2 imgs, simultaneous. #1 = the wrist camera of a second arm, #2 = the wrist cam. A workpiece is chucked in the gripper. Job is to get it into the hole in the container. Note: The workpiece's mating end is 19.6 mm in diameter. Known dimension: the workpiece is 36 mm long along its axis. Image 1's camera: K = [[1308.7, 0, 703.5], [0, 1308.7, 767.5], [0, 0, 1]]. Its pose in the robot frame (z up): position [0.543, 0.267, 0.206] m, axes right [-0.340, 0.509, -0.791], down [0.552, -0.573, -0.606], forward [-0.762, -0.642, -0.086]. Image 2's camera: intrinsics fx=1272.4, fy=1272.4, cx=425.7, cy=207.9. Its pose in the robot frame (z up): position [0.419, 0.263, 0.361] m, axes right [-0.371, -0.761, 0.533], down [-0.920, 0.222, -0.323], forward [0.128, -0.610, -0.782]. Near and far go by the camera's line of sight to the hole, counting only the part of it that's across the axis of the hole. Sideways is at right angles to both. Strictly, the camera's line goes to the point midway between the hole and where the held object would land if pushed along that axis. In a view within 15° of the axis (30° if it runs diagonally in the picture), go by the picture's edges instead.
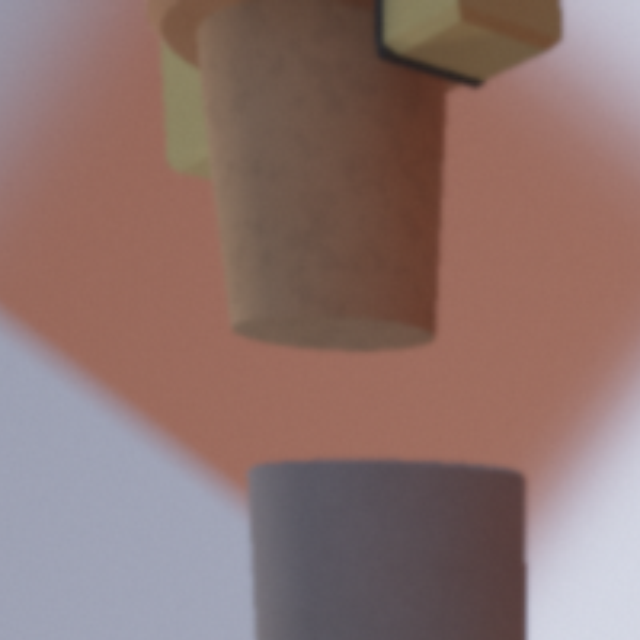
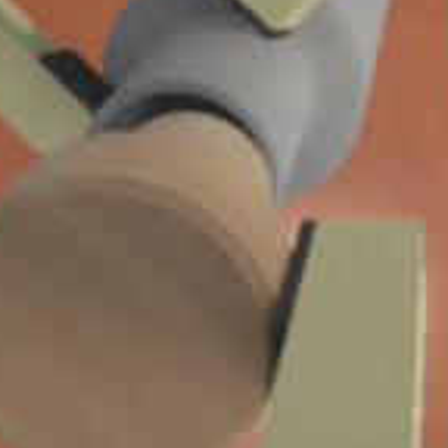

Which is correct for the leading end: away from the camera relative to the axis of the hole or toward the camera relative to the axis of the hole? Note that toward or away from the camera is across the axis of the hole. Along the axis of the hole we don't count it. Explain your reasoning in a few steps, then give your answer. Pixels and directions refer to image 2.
Image 2: leading end at (191, 189), hole at (179, 177)
Image 1: leading end at (335, 334), hole at (389, 470)
Let g be the gap along the axis, d the offset away from image 2's camera, and s the offset to the right in image 2
s ≈ 1.8 mm
In image 2 it looks 0.5 mm out along the axis: 0.38 g + 0.93 d - 0.01 s = 0.5
In image 1 it looks 11.4 mm out along the axis: 1.0 g - 0.08 s = 11.4
Solving: g = 11.5 mm, d = -4.2 mm
Answer: toward
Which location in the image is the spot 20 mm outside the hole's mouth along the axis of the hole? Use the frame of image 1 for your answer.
(381, 228)
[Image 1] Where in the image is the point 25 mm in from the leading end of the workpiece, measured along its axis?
(323, 23)
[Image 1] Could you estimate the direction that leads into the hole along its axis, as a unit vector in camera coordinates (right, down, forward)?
[0.00, 0.99, 0.14]
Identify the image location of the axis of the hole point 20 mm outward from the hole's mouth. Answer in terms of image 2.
(140, 242)
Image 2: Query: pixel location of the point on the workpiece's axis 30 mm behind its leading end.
(124, 310)
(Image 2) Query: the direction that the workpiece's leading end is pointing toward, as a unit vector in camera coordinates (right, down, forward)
[0.01, -0.35, 0.94]
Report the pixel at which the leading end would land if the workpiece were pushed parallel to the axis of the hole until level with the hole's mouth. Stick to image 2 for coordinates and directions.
(210, 155)
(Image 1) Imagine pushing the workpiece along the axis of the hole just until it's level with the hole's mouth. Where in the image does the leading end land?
(340, 471)
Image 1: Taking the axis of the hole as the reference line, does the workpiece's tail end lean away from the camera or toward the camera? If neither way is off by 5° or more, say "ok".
ok
